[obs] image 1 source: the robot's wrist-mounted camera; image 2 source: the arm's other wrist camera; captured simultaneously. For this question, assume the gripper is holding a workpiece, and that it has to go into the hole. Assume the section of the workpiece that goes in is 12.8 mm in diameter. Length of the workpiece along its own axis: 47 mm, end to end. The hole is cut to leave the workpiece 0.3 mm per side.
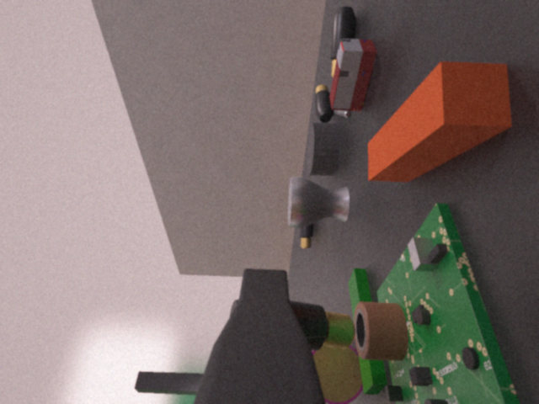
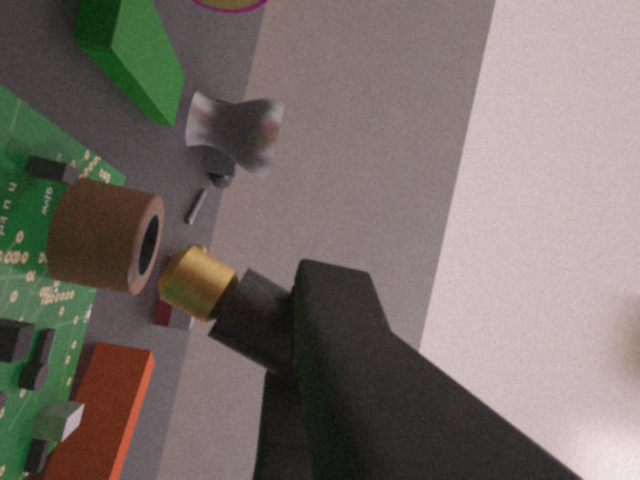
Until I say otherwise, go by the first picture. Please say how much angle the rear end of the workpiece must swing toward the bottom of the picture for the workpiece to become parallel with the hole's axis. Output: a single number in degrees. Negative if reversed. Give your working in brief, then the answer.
Tip at (349, 331)
10 mm back along its center line: (326, 328)
If it were straight, that would be at (323, 331)
The difference has a component of 2.4 px toward the top of the picture
At about 2.73 px/mm, that's 2.4 / 2.73 = 0.9 mm
Its rear end leans asin(0.9 / 10) = 5° that way, so its tip points toward the bottom of the picture
Answer: 5

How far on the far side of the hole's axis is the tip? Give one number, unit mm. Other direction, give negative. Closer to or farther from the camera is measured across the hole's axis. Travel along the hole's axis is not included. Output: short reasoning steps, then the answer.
The first picture: tip at (349, 331), hole at (360, 329)
The second picture: tip at (170, 267), hole at (148, 245)
Let g be the gap along the axis, d the offset away from the first picture's camera, and s the offset downward in the first picture
s ≈ 1.0 mm
In the first picture it looks 4.4 mm out along the axis: 0.97 g + 0.26 d = 4.4
In the second picture it looks 3.6 mm across the axis (down is positive): -0.95 d - 0.3 s = 3.6
Solving: g = 5.6 mm, d = -4.1 mm
Answer: -4.1

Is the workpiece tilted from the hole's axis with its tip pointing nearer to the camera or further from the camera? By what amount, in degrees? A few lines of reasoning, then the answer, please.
If it were straight, the workpiece would be seen about 77° from end-on
It's seen about 59° from end-on
Its rear end leans 77 - 59 = 18° nearer to the camera, so its tip points further from the camera
Answer: 18° further
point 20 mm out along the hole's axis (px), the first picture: (311, 328)
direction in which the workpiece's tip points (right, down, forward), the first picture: [0.94, 0.22, 0.26]
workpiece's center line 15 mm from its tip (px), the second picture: (232, 303)
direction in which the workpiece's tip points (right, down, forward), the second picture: [-0.85, -0.52, -0.12]
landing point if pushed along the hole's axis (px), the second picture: (142, 261)
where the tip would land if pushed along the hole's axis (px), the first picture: (363, 332)

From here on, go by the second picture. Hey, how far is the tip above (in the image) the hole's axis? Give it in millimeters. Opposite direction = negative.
-3.7

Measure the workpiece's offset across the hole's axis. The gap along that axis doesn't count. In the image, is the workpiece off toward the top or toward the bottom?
Bottom
